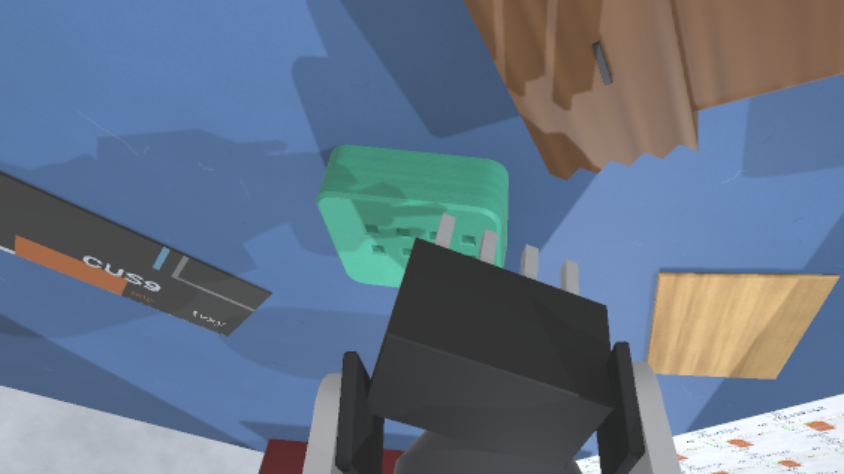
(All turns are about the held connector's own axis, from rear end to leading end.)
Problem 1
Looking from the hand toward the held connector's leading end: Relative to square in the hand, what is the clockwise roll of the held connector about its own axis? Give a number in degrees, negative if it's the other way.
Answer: 22

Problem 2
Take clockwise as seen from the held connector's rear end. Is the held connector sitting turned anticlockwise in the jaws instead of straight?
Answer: No

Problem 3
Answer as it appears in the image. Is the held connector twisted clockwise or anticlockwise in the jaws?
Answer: Clockwise
